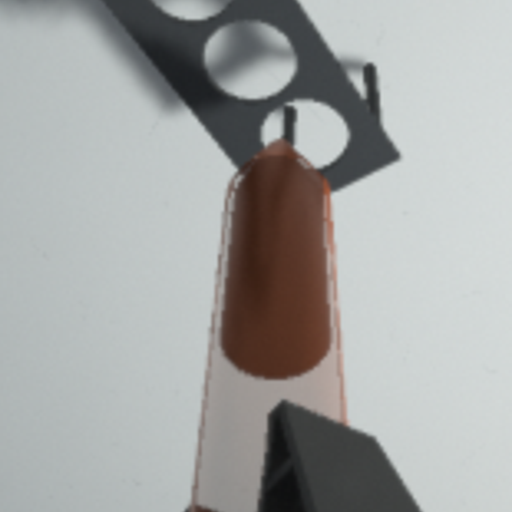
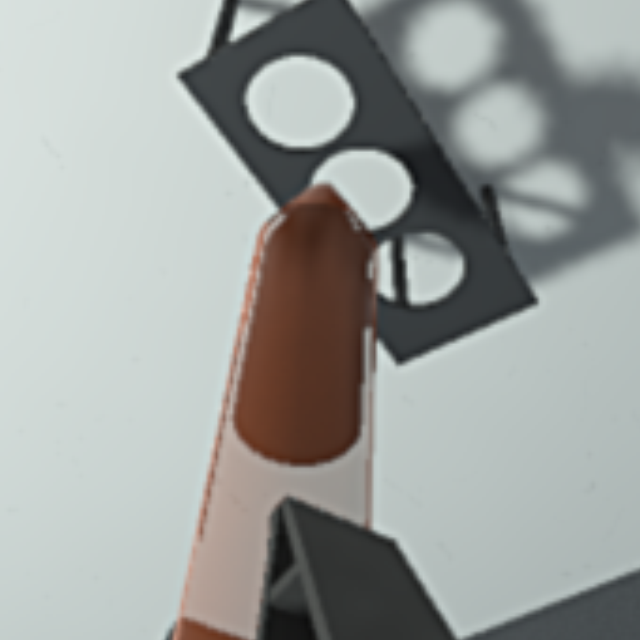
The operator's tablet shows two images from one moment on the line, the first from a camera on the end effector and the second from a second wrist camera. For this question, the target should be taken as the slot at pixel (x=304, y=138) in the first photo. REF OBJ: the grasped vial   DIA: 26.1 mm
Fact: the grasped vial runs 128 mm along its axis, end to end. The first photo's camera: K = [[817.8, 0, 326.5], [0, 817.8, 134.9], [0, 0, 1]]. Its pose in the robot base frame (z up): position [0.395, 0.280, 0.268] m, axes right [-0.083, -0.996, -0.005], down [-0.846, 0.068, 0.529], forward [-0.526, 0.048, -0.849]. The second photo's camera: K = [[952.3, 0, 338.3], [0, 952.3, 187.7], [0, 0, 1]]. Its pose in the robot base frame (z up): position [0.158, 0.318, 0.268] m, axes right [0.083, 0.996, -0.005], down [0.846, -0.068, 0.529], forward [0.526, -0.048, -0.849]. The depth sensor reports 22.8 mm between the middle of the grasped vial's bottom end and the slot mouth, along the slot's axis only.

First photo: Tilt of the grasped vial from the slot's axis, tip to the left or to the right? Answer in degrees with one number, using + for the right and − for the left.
-2
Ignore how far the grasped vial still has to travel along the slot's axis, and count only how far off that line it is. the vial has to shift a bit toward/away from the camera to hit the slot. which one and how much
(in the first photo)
away, 10.5 mm
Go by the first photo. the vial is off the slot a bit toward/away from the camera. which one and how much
toward, 10.5 mm
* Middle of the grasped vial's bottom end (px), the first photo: [279, 149]
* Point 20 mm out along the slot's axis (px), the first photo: [302, 176]
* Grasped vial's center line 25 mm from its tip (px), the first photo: [278, 203]
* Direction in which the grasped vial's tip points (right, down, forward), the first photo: [-0.04, -0.52, 0.85]
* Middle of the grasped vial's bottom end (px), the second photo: [323, 193]
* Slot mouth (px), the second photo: [299, 106]
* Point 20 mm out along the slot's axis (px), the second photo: [296, 146]
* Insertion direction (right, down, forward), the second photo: [0.00, -0.53, 0.85]
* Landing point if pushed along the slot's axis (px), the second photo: [325, 145]
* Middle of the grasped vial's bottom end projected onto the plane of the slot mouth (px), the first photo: [283, 107]
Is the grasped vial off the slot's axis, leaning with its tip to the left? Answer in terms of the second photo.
No
